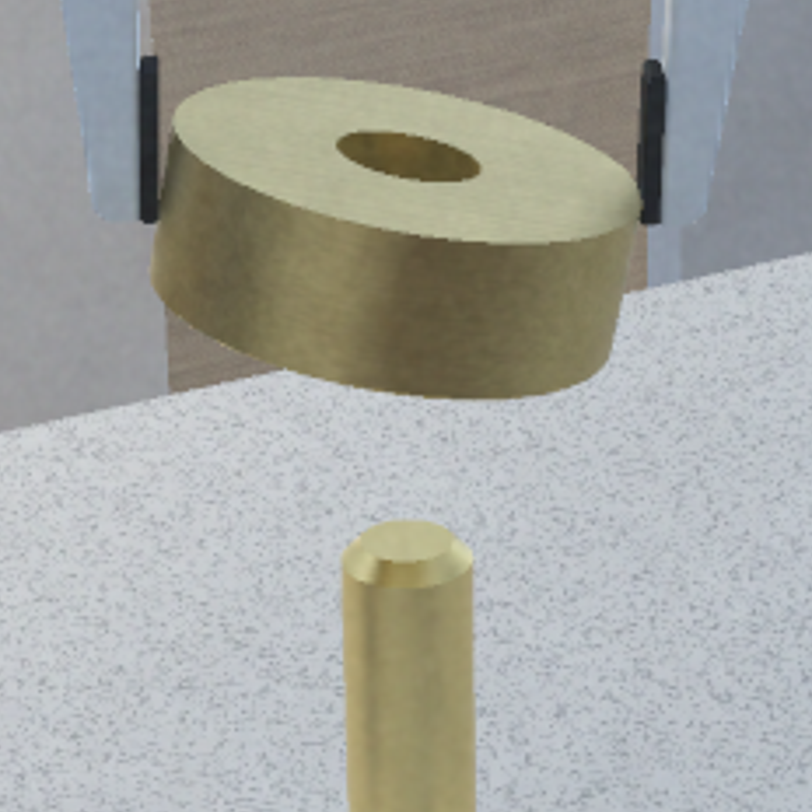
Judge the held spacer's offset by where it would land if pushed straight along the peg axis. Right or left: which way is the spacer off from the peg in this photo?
It's off to the left.
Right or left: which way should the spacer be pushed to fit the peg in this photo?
It should be pushed to the right.
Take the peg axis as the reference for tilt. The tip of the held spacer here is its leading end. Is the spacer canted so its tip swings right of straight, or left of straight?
Left
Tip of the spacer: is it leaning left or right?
Left.
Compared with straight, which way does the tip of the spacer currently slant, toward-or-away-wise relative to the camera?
Toward the camera
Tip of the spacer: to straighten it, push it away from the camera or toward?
Away
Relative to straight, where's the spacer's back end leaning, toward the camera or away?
It's leaning away from the camera.
